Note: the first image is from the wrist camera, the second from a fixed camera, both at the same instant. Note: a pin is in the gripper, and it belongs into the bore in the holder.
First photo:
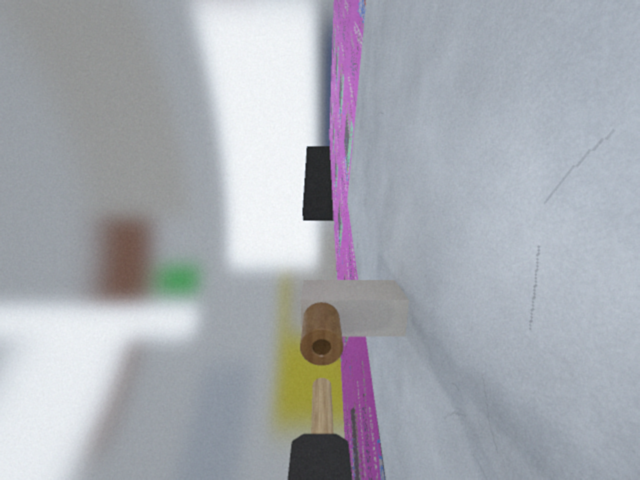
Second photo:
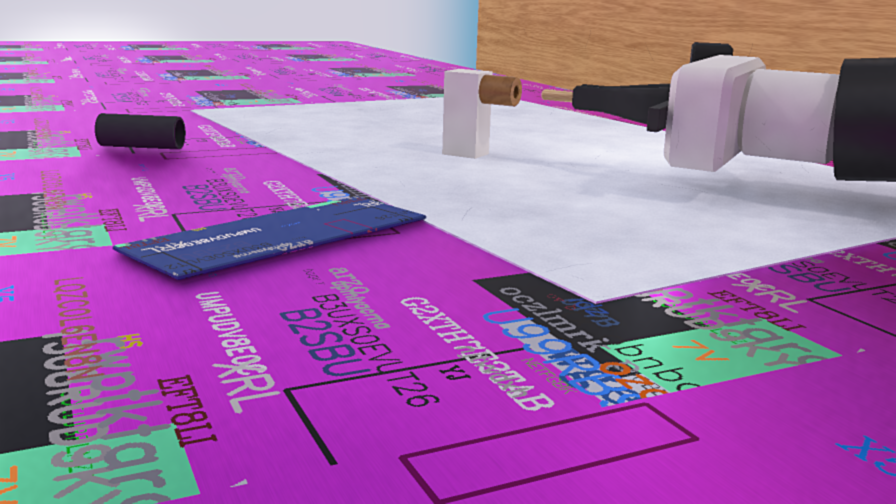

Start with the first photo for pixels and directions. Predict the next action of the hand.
It's lined up and straight, so push it straight in.
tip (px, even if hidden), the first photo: (321, 383)
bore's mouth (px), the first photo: (321, 348)
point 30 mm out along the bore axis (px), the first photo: (322, 421)
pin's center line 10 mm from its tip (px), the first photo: (322, 411)
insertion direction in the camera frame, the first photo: [0.00, -0.25, 0.97]
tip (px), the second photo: (542, 94)
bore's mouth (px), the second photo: (516, 92)
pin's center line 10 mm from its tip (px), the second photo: (558, 95)
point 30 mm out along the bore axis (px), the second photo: (563, 96)
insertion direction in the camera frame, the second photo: [-0.88, -0.17, 0.44]
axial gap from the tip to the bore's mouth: 0.017 m
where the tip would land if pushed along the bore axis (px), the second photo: (516, 91)
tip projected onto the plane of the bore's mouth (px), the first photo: (321, 348)
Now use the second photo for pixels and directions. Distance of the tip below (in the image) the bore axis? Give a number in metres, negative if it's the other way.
0.000
